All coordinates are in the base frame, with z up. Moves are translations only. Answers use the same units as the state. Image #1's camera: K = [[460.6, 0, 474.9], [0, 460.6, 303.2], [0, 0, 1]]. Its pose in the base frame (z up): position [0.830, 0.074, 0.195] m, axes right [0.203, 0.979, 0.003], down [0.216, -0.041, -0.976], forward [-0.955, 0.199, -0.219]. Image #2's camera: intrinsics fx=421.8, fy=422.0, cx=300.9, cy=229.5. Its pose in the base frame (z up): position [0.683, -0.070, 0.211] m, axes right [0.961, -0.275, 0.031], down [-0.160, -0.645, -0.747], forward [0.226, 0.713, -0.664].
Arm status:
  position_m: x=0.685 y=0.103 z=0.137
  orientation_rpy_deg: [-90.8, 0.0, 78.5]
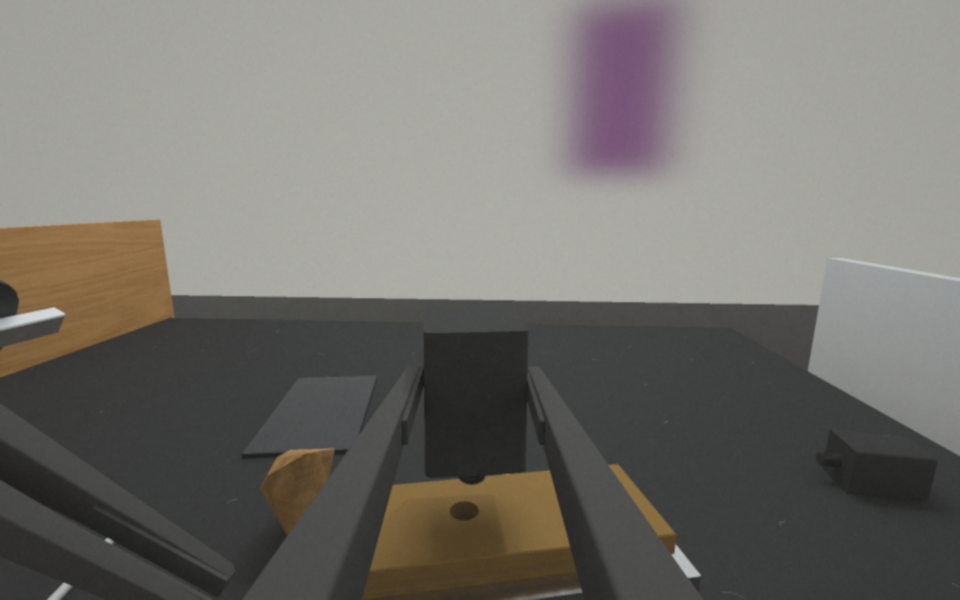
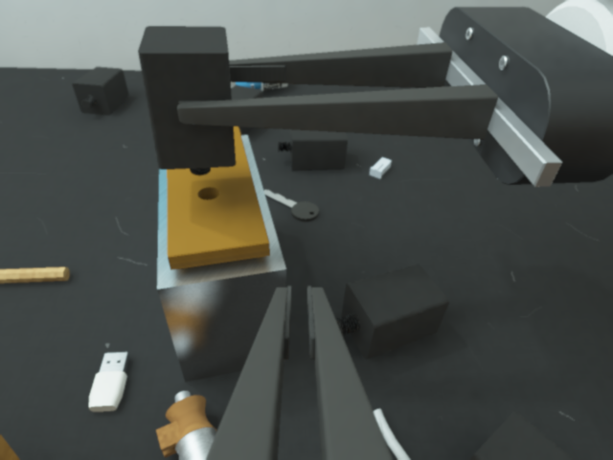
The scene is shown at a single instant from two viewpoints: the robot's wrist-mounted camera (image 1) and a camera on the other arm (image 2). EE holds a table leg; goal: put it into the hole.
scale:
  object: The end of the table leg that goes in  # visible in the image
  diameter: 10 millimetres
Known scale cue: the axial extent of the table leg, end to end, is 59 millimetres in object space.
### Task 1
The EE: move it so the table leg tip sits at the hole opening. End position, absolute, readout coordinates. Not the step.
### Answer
x=0.687 y=0.100 z=0.125
